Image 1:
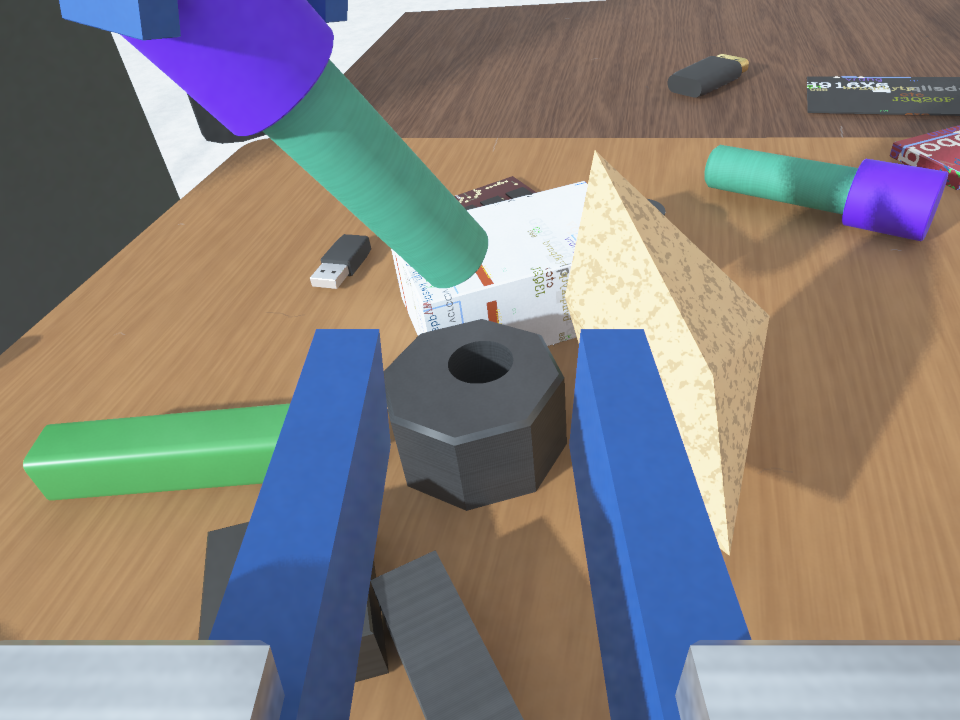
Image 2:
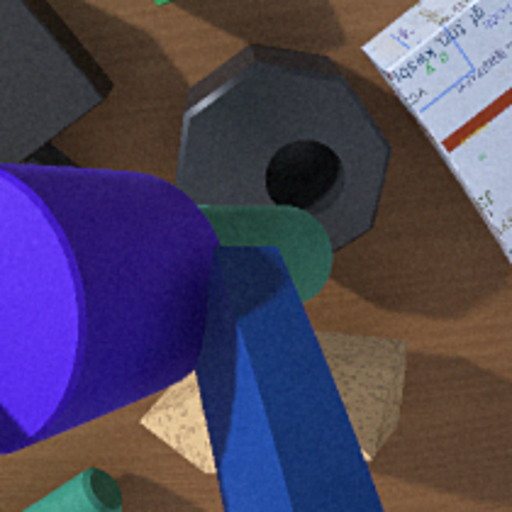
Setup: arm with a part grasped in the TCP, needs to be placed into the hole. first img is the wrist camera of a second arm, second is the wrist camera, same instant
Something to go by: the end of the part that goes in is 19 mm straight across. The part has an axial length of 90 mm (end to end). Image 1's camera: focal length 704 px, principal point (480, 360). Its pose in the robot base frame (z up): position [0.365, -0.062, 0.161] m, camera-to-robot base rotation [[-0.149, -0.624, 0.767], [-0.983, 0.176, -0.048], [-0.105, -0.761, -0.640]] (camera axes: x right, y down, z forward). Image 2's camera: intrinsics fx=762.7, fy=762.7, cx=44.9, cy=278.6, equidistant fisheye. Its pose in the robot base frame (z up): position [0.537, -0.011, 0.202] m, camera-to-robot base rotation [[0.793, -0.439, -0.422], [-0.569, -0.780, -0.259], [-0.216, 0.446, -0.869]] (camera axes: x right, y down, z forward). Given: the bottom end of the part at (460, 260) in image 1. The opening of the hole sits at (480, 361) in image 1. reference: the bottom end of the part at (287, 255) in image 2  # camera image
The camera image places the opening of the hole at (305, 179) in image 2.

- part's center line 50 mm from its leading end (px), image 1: (320, 120)
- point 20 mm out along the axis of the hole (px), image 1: (472, 306)
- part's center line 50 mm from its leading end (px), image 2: (167, 276)
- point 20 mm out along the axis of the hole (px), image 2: (314, 209)
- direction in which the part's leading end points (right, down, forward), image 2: [0.60, -0.08, 0.80]
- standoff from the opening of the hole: 40 mm
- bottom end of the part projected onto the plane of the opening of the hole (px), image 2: (275, 186)
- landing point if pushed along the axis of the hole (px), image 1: (477, 378)

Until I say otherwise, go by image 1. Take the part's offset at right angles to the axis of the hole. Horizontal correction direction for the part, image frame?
right

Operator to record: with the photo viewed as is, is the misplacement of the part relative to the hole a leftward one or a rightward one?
Leftward

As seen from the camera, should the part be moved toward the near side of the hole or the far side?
far

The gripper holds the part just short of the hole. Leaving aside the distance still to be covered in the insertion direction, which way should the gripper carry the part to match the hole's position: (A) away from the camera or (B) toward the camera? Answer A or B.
A

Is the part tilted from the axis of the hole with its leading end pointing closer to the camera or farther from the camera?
farther

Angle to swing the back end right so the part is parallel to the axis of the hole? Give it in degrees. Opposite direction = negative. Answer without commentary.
28

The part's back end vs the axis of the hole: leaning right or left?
left
